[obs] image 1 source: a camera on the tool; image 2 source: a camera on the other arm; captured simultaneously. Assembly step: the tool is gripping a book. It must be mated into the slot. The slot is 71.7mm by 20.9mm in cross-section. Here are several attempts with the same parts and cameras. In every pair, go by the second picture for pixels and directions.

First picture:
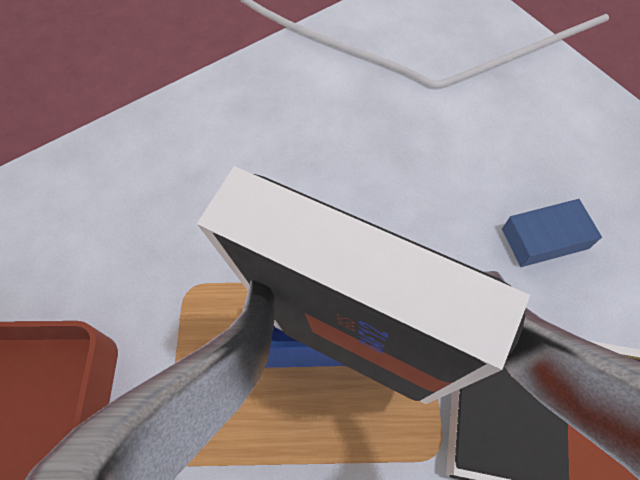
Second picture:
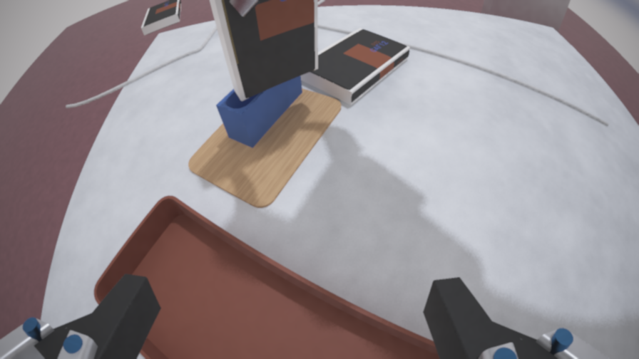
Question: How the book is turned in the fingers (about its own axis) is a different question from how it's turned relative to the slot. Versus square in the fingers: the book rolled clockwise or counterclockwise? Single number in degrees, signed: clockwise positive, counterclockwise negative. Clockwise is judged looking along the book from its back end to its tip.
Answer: 28
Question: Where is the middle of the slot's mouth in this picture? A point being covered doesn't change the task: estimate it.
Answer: (259, 79)
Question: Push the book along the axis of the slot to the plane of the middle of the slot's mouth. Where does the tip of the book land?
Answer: (277, 79)
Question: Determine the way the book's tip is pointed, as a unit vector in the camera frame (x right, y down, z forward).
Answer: [0.00, 0.49, 0.87]

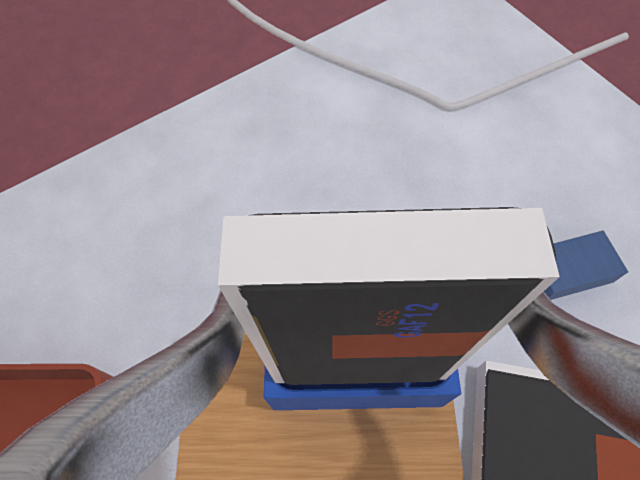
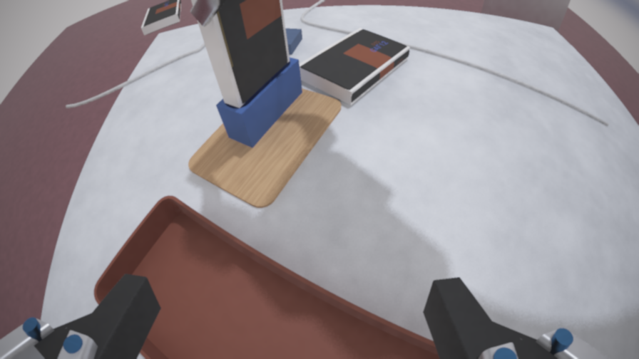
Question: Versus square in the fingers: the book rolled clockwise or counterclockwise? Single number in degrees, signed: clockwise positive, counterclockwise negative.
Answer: 0
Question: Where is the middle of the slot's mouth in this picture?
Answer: (259, 79)
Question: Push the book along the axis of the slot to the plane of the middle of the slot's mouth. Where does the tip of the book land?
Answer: (259, 79)
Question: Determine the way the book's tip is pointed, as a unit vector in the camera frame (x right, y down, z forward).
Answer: [0.04, 0.56, 0.83]

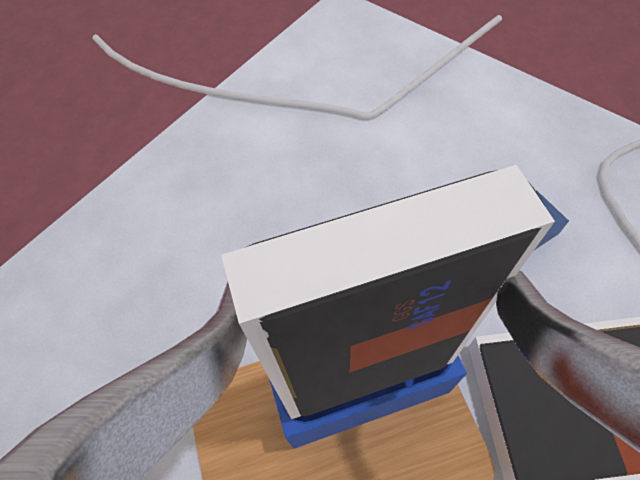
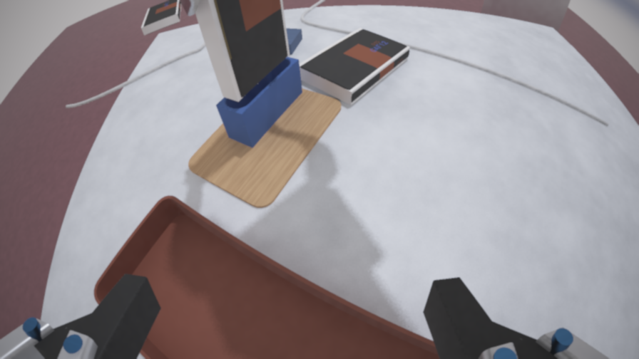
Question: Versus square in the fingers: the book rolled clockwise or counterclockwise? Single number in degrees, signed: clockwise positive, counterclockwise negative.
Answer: -17
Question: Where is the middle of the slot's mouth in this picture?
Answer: (259, 79)
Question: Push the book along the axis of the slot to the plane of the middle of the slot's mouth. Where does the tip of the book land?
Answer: (259, 79)
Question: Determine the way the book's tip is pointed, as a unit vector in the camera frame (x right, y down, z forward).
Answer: [0.05, 0.56, 0.83]
